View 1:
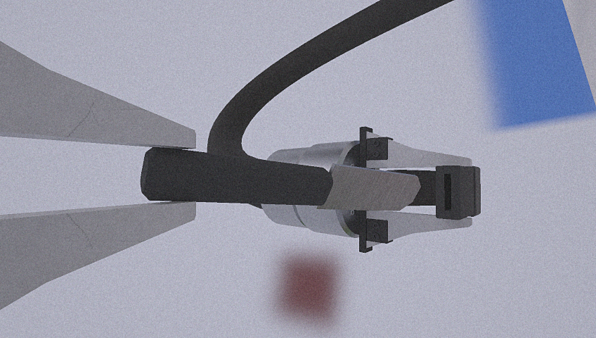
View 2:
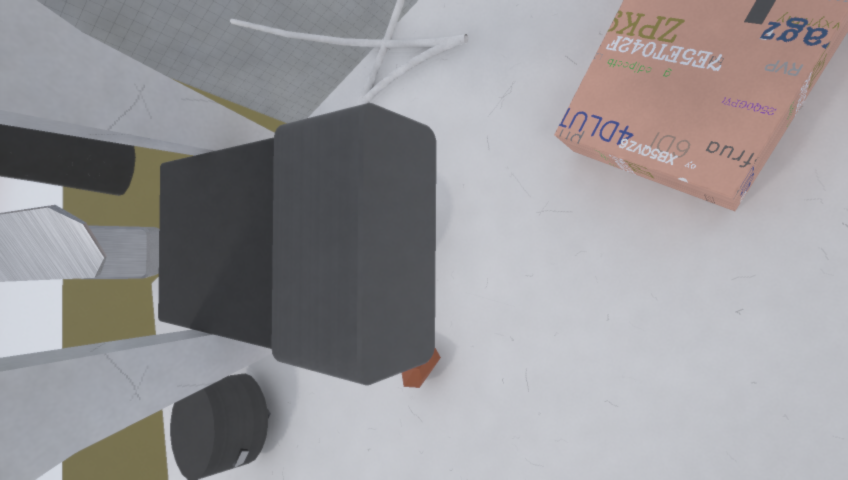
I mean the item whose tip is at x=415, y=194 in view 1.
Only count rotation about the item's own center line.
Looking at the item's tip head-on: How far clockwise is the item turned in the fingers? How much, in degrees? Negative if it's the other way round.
-29
